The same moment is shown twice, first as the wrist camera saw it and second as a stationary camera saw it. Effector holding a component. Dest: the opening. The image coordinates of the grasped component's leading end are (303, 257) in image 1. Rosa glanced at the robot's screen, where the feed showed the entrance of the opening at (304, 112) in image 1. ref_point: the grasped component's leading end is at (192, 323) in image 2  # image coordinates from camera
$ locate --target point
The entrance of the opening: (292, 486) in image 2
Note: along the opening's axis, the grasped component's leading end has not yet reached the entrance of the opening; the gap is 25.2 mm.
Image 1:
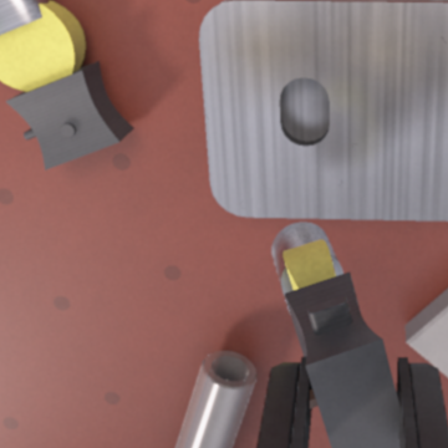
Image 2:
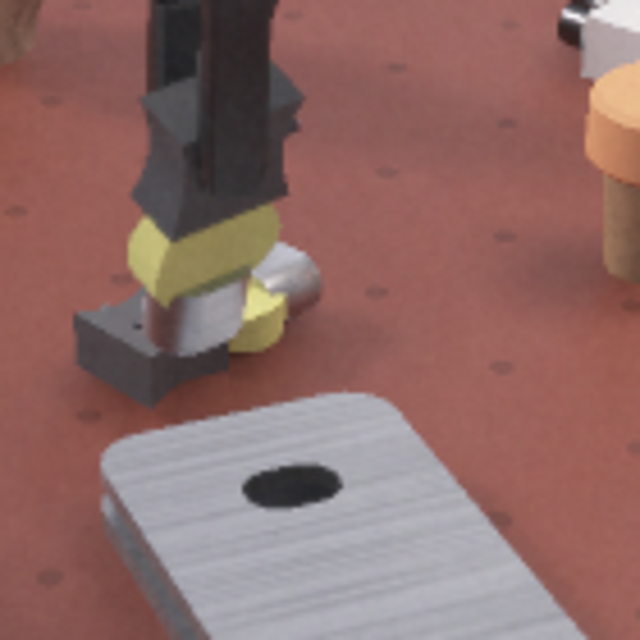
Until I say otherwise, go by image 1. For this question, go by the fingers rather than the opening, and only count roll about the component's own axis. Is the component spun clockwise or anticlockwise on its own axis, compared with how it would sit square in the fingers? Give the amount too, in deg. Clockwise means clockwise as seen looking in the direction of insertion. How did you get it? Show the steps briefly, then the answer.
Across its tip, its midline runs from (276, 265) to (329, 248)
Square in the fingers, that would run from (275, 260) to (329, 254)
So it's rolled about 13° anticlockwise
Answer: Anticlockwise, 13°
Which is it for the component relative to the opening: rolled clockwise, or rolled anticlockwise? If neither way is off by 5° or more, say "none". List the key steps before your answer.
Across its tip, its midline runs from (276, 265) to (329, 248)
Matched to the opening, that would run from (275, 260) to (329, 254)
So it's rolled about 13° anticlockwise
Answer: Anticlockwise
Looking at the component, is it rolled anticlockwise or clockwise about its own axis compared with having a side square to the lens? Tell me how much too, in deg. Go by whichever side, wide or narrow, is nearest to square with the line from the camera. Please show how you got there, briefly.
Across its tip, its midline runs from (276, 265) to (329, 248)
Square to the camera, that would run from (277, 267) to (328, 247)
So it's rolled about 4° clockwise
Answer: Clockwise, 4°
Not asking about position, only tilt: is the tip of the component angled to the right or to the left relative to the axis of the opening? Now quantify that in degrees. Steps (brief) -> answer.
Tip at (303, 257)
30 mm back along its center line: (357, 401)
If it were straight, that would be at (269, 403)
The difference has a component of 84.0 px to the right
At about 10.21 px/mm, that's 84.0 / 10.21 = 8.2 mm
Its rear end leans asin(8.2 / 30) = 16° that way, so its tip points to the left
Answer: Left, 16°
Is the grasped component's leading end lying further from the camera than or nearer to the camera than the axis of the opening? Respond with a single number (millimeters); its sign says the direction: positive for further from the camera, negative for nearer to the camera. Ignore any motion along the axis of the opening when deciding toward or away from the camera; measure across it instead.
11.9
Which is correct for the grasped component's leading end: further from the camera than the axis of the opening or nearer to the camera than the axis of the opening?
Further
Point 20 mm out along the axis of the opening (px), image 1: (289, 154)
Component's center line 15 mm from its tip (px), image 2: (206, 220)
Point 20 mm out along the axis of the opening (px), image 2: (297, 333)
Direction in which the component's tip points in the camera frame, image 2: [-0.09, 0.58, 0.81]
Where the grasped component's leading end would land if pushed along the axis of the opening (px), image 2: (192, 520)
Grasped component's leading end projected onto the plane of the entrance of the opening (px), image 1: (319, 186)
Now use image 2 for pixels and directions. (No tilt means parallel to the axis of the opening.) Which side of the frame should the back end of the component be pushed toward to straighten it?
Left
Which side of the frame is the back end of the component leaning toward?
Right
